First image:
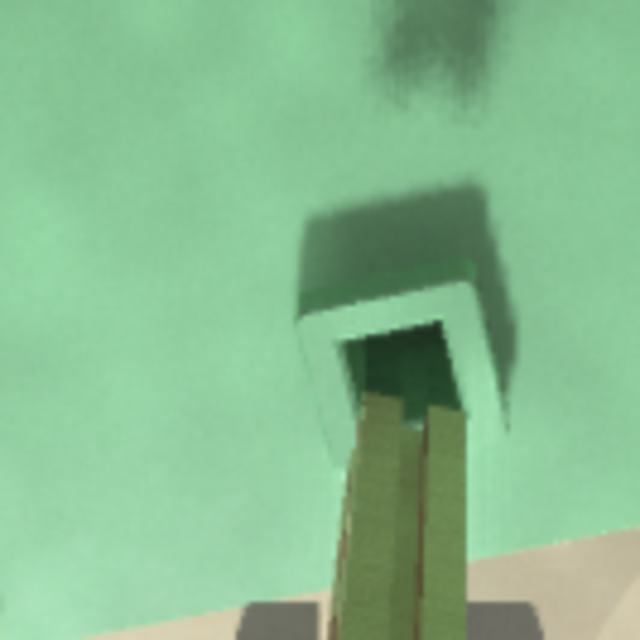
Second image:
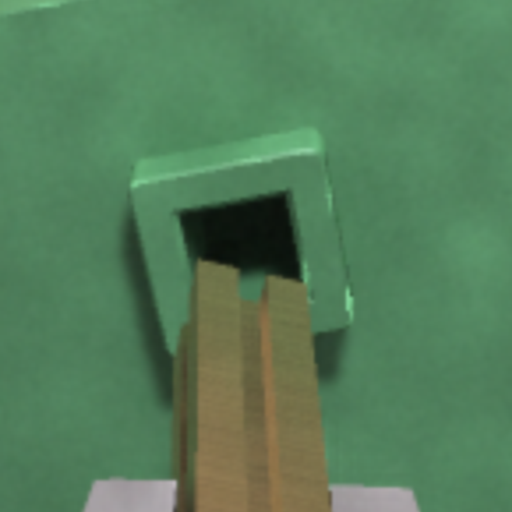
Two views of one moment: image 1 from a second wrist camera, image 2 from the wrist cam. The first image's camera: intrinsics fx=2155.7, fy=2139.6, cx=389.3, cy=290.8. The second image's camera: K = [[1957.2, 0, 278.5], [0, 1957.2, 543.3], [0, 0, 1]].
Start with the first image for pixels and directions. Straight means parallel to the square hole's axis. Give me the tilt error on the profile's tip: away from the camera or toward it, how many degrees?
Away from the camera, 2°

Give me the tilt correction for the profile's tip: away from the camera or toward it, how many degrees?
Toward the camera, 2°

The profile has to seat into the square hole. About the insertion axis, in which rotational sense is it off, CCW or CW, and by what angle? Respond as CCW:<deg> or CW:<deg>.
CW:25

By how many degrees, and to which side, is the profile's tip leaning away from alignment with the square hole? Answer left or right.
2 degrees, right

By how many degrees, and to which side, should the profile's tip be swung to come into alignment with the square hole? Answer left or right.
2 degrees, left

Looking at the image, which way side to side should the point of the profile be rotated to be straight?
Left
